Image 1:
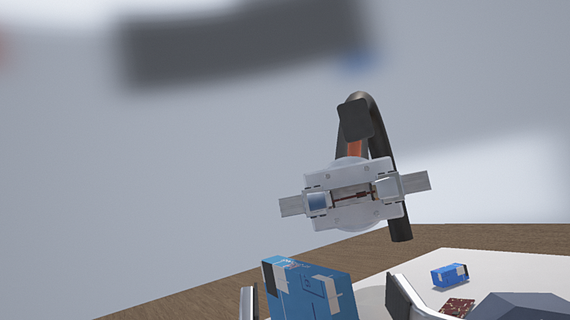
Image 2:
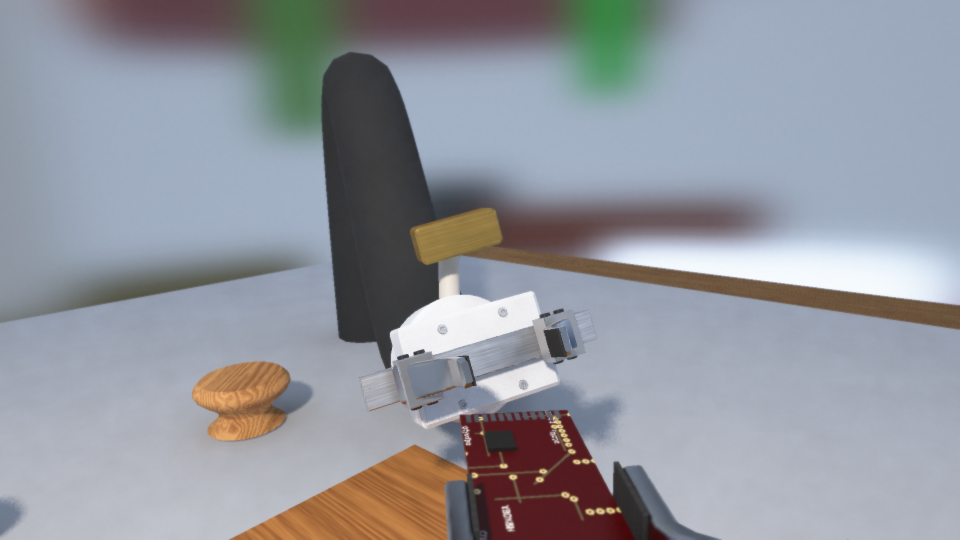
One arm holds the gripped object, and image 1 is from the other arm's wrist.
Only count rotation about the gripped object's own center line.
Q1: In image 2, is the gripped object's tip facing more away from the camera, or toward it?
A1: Away
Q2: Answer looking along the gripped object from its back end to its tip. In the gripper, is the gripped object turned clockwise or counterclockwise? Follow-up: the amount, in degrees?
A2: Clockwise, 3°
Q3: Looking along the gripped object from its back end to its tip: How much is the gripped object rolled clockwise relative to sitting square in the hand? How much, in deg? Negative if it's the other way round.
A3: 3
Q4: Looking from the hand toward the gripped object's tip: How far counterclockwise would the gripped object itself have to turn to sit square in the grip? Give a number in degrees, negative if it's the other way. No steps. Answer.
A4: 3
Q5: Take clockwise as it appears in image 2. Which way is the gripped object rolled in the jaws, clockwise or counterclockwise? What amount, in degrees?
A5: Clockwise, 3°
